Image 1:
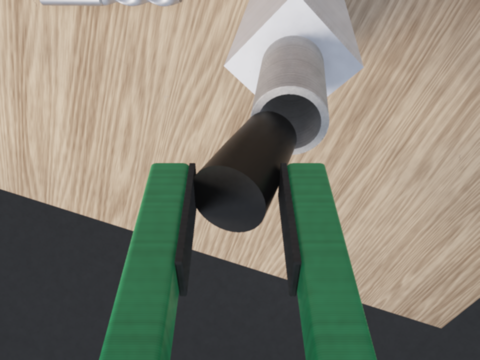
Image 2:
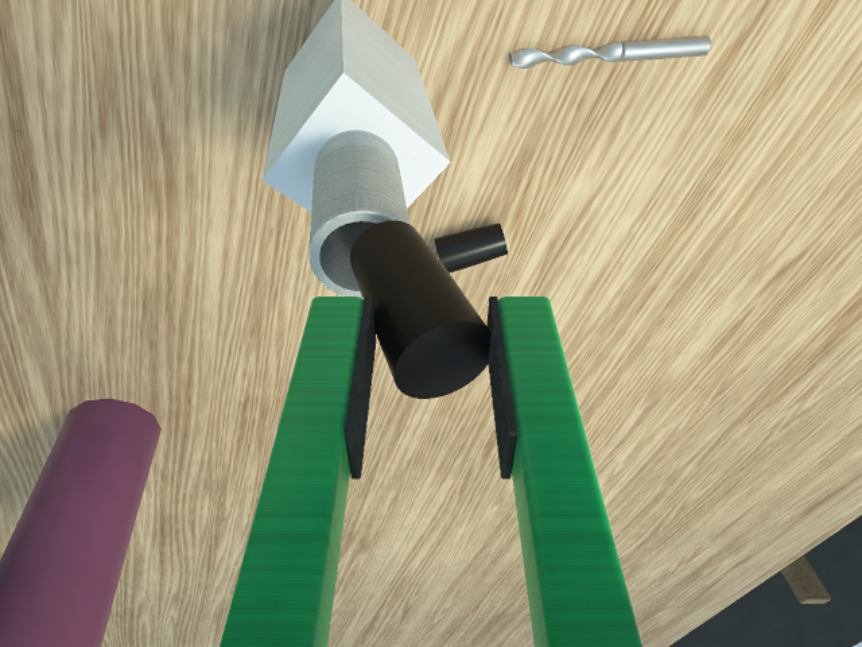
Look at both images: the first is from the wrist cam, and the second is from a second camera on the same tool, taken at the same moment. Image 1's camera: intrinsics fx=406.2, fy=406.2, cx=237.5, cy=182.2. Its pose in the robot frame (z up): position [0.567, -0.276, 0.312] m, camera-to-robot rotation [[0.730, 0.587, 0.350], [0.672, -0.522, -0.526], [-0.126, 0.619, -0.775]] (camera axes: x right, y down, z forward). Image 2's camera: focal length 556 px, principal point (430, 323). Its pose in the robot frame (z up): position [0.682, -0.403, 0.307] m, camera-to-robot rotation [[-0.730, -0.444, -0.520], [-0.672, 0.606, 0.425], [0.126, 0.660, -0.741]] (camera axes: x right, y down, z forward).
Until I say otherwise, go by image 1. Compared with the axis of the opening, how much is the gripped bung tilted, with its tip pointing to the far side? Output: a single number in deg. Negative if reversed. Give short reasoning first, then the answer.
Tip at (270, 136)
30 mm back along its center line: (242, 177)
If it were straight, that would be at (264, 185)
The difference has a component of 3.6 px to the near side
At about 2.4 px/mm, that's 3.6 / 2.4 = 1.5 mm
Its rear end leans asin(1.5 / 30) = 3° that way, so its tip points to the far side
Answer: 3
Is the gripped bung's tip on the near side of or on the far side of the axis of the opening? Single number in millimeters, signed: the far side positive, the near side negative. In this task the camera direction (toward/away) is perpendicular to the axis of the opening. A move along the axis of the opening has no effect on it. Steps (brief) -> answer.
Image 1: tip at (270, 136), opening at (289, 123)
Image 2: tip at (386, 252), opening at (362, 258)
Let g be the gap along the axis, d the offset away from image 1's camera, and s the offset to the right in image 1
s ≈ -6.8 mm
In image 1 it looks 5.3 mm out along the axis: 0.5 g + 0.87 d + 0.04 s = 5.3
In image 2 it looks -1.1 mm out along the axis: 0.57 g - 0.82 d + 0.01 s = -1.1
Solving: g = 4.1 mm, d = 4.1 mm
Answer: 4.1
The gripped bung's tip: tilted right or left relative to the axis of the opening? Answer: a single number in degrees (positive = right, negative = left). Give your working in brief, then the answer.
Tip at (270, 136)
30 mm back along its center line: (242, 177)
If it were straight, that would be at (264, 185)
The difference has a component of 22.4 px left
At about 3.07 px/mm, that's 22.4 / 3.07 = 7.3 mm
Its rear end leans asin(7.3 / 30) = 14° that way, so its tip points right
Answer: 14
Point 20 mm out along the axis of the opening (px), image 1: (287, 152)
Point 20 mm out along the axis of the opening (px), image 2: (365, 302)
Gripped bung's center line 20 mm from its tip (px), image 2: (411, 298)
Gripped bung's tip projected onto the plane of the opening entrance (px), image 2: (385, 244)
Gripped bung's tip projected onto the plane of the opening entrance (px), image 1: (270, 130)
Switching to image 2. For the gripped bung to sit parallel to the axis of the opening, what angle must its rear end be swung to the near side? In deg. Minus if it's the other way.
3
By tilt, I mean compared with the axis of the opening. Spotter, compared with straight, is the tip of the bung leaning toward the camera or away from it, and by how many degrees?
Toward the camera, 3°
